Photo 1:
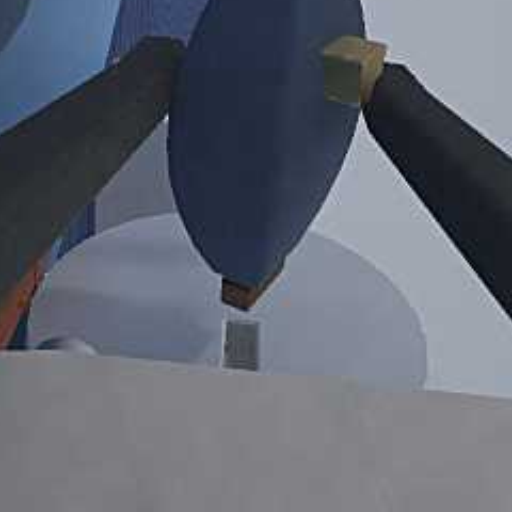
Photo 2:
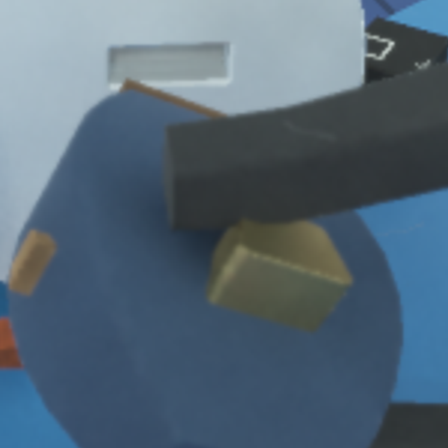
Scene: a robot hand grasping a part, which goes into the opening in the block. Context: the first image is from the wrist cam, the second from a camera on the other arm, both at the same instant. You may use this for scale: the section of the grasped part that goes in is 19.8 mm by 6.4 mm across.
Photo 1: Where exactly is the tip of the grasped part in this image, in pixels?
(253, 285)

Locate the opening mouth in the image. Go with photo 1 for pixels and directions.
(240, 350)

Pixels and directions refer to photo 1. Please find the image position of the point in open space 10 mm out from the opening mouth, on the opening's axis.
(245, 312)

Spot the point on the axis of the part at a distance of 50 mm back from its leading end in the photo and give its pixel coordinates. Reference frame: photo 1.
(278, 76)

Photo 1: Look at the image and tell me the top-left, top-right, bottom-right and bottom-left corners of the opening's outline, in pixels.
(226, 319), (256, 322), (256, 384), (222, 381)

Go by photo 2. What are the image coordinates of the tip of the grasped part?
(171, 111)

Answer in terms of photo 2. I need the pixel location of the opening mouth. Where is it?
(169, 65)

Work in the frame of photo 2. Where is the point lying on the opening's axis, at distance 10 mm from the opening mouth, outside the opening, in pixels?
(176, 97)

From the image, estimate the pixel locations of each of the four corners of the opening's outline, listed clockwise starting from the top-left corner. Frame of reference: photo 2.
(109, 49), (230, 44), (228, 81), (109, 85)

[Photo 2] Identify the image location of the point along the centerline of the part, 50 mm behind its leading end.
(210, 324)

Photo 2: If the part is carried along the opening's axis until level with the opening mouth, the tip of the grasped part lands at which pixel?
(161, 60)

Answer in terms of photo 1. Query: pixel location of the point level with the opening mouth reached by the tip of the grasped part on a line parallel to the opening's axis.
(245, 346)

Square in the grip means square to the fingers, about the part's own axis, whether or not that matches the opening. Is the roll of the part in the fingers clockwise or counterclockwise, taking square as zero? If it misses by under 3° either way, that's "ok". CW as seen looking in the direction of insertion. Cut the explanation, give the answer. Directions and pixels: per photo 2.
Clockwise

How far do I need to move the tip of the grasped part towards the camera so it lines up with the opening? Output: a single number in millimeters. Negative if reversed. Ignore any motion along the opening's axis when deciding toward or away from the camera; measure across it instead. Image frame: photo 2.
-1

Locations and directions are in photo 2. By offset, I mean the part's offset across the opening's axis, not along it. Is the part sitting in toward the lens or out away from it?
in

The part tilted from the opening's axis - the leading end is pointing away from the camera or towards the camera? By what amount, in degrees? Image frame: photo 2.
Towards, 0.5°

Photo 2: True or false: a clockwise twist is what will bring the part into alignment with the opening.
False

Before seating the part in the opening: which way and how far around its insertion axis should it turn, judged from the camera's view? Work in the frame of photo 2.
counterclockwise 25.5°

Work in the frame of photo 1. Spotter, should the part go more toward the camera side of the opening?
Yes

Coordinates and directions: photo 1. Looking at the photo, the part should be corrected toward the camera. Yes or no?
Yes
